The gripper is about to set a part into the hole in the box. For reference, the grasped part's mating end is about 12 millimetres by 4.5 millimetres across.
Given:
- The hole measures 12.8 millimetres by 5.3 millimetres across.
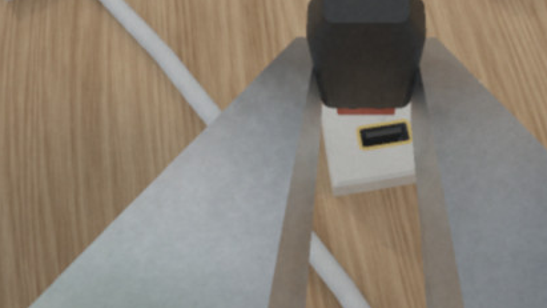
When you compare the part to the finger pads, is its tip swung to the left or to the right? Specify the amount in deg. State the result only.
0.0°

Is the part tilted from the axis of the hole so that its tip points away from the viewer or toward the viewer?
Away

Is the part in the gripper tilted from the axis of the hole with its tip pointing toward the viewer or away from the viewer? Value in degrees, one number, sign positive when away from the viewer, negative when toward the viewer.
4.8

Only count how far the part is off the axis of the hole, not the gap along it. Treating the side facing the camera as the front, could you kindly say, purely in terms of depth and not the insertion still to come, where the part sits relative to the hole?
In front of it

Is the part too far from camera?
No

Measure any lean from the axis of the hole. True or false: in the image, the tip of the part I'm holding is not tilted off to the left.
True

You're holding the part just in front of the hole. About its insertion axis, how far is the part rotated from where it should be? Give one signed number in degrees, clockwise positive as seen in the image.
+10.4°

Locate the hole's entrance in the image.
(384, 134)

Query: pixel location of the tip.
(366, 105)

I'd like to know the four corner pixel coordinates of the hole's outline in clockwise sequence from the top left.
(358, 129), (406, 121), (410, 140), (362, 148)

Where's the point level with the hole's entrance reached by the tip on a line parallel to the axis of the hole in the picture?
(357, 148)

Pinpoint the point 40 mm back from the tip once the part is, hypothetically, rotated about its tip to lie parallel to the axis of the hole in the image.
(384, 12)
